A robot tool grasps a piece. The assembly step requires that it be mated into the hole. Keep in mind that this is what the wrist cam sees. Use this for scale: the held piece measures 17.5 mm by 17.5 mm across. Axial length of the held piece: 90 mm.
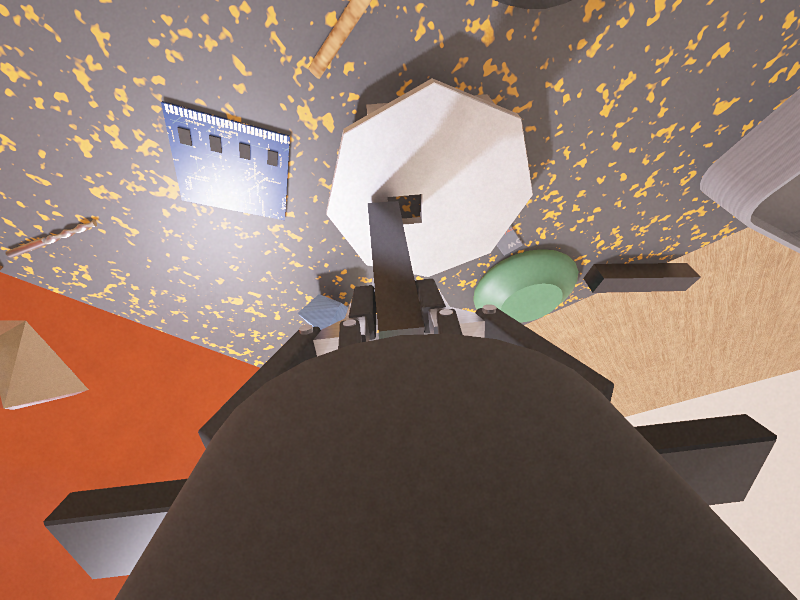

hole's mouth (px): (405, 210)
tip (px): (383, 215)
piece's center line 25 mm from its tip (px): (387, 241)
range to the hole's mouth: 19.5 cm
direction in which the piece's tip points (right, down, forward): [-0.11, -0.74, 0.66]
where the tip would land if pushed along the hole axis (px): (383, 212)
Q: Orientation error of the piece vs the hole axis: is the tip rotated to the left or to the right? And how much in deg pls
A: 1 degree left
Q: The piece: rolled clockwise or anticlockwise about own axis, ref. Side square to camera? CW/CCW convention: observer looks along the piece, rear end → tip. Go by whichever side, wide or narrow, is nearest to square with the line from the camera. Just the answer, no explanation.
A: clockwise
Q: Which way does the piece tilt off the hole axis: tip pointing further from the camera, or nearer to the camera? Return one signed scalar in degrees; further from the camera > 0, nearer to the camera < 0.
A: +1
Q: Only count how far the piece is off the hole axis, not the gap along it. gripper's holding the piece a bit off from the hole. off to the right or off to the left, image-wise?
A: to the left
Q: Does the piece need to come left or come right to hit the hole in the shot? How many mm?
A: Right, 13.2 mm
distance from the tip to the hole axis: 13.3 mm
